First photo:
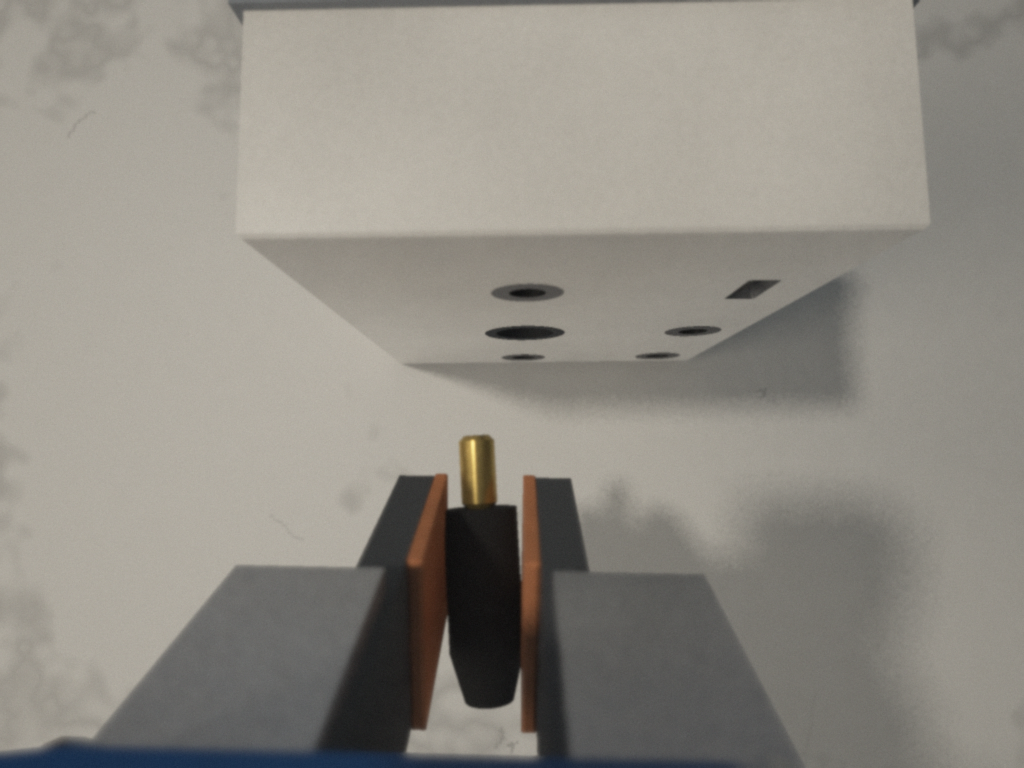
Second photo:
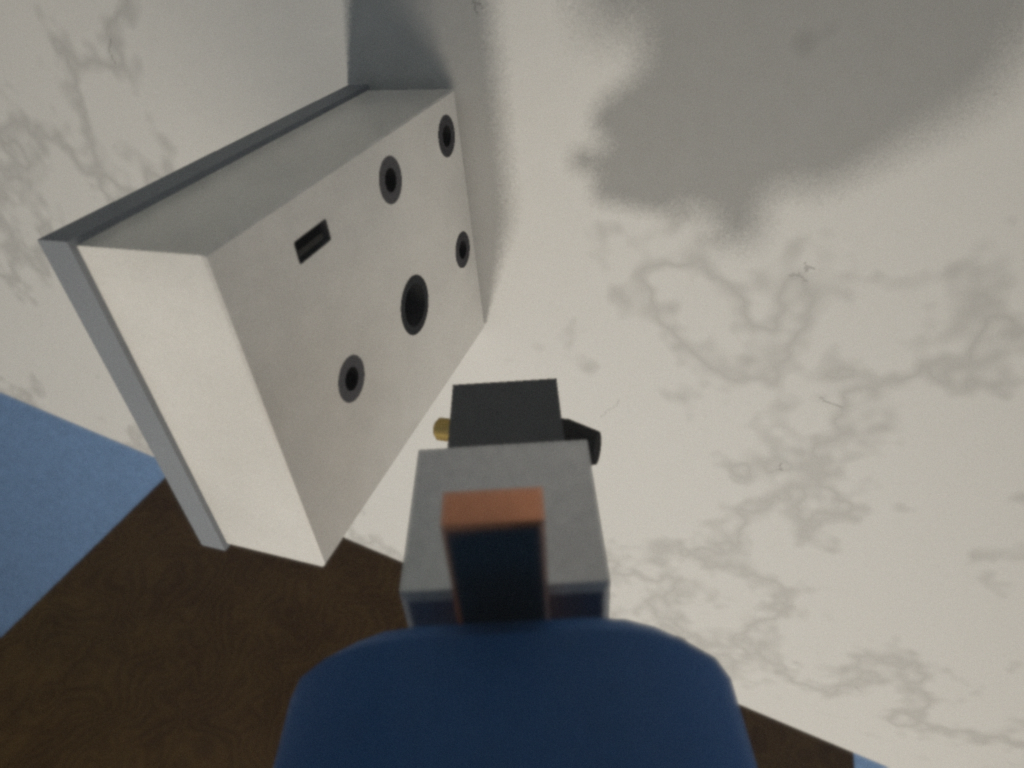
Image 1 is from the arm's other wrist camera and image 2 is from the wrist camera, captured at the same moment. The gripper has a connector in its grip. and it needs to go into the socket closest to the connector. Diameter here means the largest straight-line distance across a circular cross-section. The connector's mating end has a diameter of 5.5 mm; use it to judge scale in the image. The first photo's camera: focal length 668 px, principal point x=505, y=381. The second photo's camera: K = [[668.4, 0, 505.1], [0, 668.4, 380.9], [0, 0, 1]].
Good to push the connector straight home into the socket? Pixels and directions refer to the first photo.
Not yet. Swing the connector's rear end 3 degrees to the left, pivoting on its tip. Shift the connector 8.3 mm to the right and 3.9 mm away from the viewer. Then slide it straight in.
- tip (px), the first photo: x=476, y=435
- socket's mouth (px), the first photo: x=527, y=292
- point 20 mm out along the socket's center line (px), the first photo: x=529, y=415
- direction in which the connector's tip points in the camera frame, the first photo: [-0.06, -0.99, 0.11]
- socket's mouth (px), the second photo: x=351, y=378
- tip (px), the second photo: x=436, y=428
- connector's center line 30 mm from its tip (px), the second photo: x=558, y=443
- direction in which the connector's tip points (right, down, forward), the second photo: [-0.94, -0.08, 0.34]
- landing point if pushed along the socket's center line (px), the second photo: x=351, y=415
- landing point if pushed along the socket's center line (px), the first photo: x=475, y=287

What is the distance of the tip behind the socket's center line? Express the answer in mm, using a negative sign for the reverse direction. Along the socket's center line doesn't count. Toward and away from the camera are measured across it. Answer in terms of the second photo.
2.4

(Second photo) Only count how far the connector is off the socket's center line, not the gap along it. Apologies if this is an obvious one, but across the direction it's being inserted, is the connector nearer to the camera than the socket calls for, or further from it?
further
